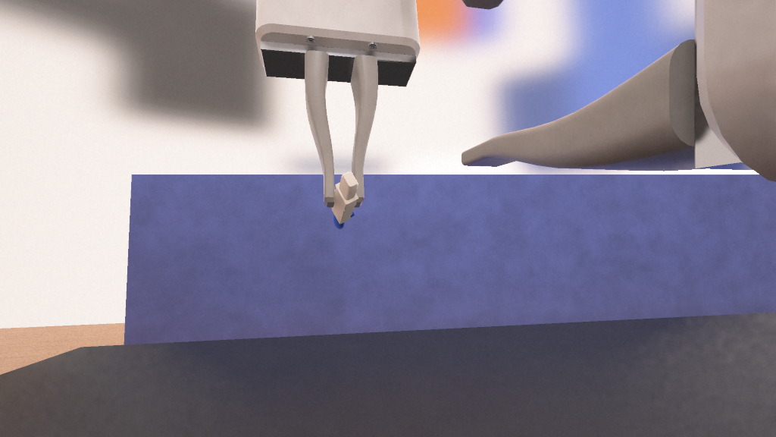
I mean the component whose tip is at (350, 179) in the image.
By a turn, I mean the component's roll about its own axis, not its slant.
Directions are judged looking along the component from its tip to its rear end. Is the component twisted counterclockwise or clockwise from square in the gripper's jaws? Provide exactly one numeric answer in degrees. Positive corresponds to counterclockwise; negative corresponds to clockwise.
27
